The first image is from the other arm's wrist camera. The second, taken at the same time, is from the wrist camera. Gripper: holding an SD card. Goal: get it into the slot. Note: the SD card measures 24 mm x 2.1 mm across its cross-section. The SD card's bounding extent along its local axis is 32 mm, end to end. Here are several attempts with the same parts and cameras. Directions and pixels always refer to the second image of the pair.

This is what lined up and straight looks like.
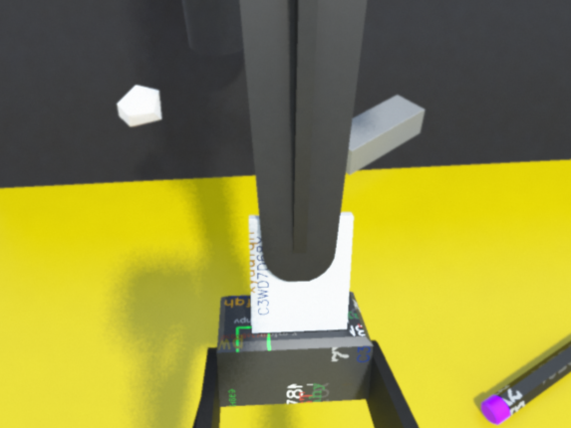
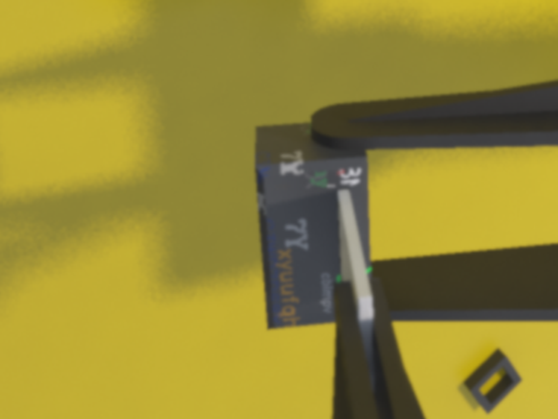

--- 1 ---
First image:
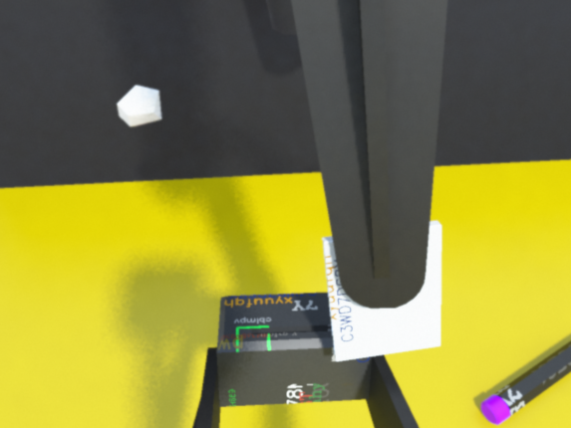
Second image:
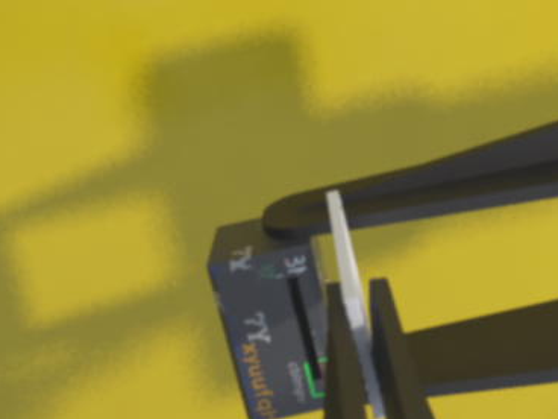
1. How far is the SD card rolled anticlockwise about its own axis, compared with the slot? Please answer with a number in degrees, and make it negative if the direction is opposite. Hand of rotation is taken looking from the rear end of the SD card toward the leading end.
0
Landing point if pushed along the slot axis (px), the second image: (344, 234)
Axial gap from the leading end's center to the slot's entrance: 3.1 mm

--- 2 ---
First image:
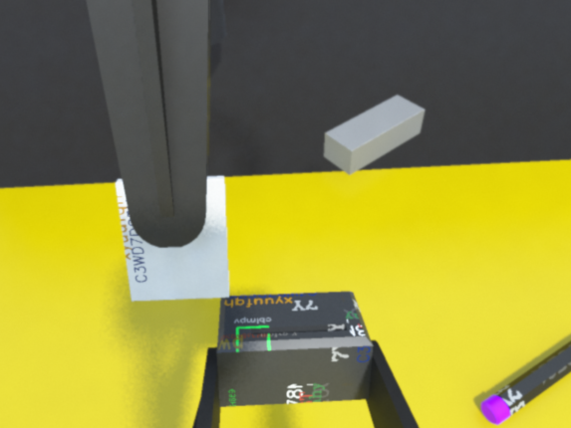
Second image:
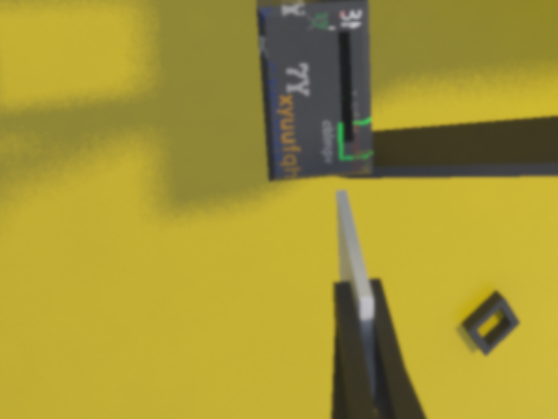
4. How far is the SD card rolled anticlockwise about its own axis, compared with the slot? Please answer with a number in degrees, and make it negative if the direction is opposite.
0
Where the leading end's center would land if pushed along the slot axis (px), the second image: (338, 216)
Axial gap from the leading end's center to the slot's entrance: 9.2 mm

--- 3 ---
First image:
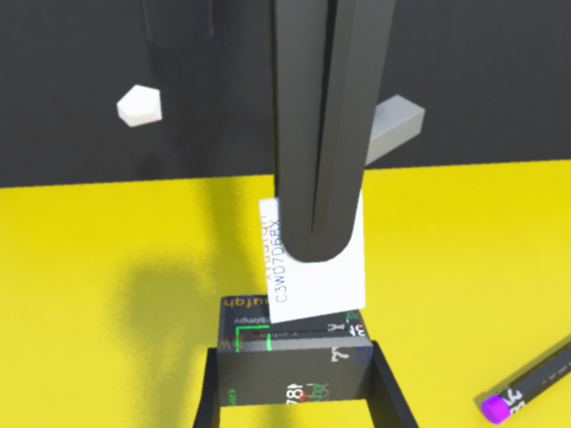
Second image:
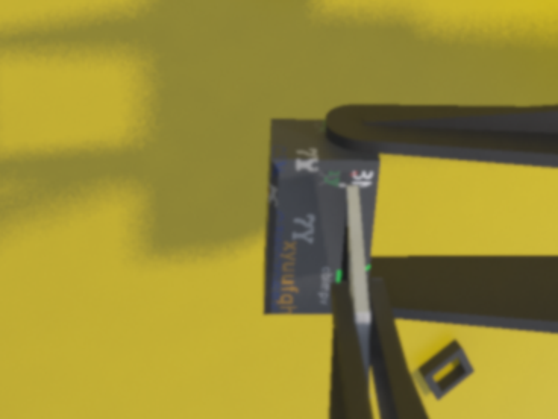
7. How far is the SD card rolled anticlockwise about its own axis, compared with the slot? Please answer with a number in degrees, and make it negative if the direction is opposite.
6
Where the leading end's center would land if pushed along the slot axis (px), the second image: (351, 220)
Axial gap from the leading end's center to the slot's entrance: 4.7 mm

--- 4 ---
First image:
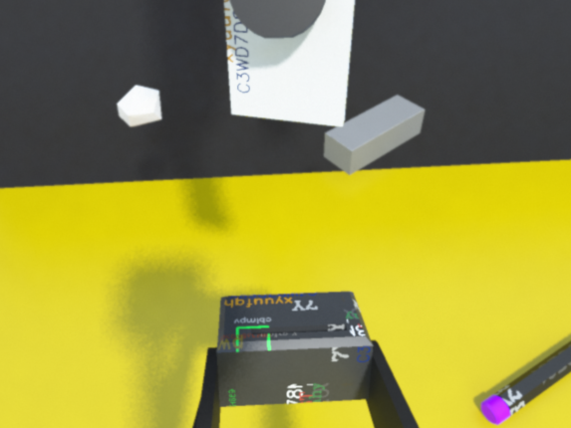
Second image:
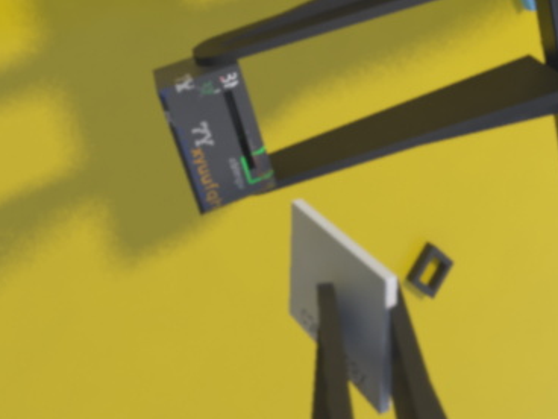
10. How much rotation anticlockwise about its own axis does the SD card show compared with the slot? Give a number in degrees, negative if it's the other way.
-18
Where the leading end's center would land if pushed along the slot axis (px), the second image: (244, 141)
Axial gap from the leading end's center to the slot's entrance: 55.4 mm

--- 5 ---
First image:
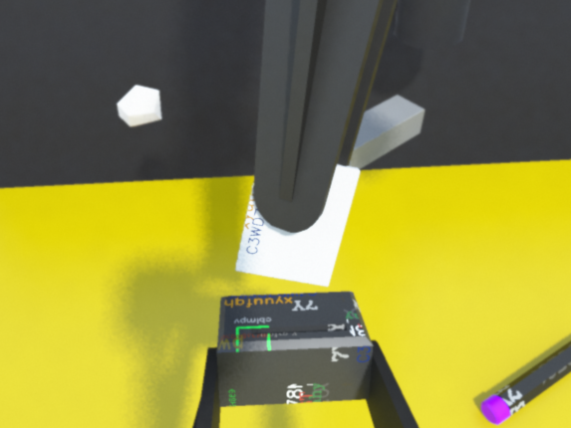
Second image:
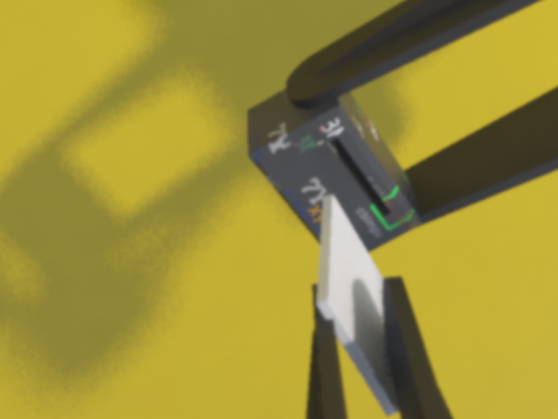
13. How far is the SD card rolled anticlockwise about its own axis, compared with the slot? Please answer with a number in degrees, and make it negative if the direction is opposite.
-2
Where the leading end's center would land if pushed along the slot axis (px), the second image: (347, 202)
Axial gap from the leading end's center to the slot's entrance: 12.2 mm
